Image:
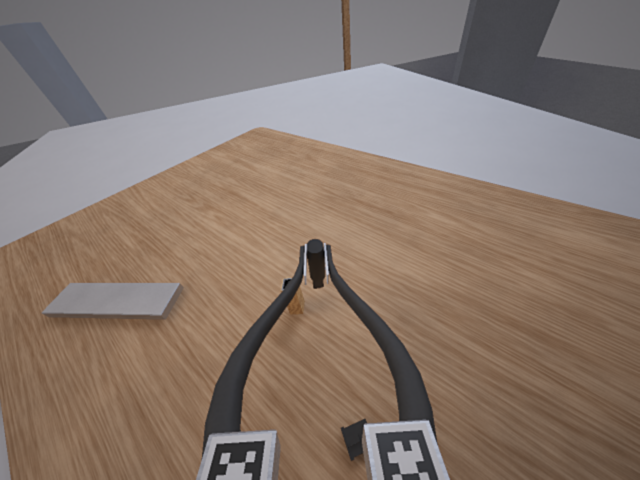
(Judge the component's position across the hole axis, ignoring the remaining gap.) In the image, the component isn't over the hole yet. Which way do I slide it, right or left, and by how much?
Left, 20 mm

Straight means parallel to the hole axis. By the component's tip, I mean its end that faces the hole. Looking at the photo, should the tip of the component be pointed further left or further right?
It should be pointed further right.

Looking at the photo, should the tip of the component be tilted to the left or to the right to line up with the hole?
To the right.

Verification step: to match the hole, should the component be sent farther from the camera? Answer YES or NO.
YES

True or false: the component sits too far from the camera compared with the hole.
False

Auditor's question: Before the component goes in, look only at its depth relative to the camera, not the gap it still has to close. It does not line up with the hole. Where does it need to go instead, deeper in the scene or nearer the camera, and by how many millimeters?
Deeper in the scene, 8 mm

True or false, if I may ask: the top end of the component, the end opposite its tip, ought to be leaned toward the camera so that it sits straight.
False

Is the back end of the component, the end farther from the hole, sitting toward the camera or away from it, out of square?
Toward the camera
